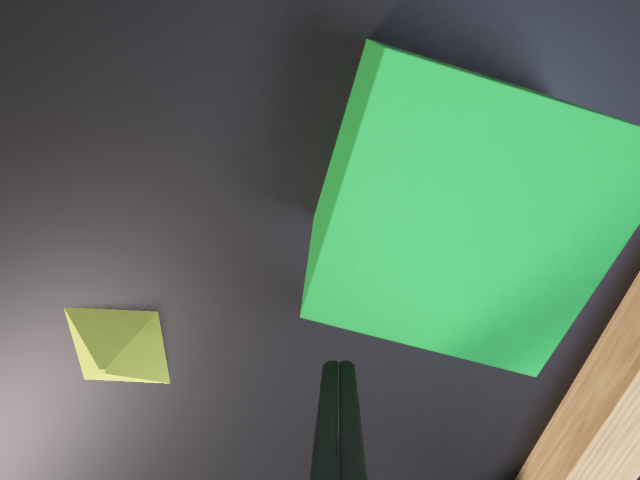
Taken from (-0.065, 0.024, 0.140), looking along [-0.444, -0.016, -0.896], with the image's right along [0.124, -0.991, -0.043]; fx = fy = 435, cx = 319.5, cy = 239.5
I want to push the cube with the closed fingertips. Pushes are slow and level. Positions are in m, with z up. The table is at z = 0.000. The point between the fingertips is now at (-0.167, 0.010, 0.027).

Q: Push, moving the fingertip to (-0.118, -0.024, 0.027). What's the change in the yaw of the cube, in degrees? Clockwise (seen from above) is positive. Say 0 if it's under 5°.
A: -24
